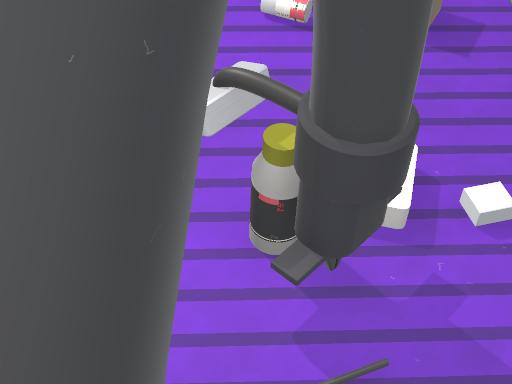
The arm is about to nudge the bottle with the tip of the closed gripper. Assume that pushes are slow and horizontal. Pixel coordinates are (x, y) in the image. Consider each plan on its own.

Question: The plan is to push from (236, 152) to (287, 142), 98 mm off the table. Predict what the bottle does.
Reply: It starts to tip over.

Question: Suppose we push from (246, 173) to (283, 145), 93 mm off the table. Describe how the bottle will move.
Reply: It starts to tip over.
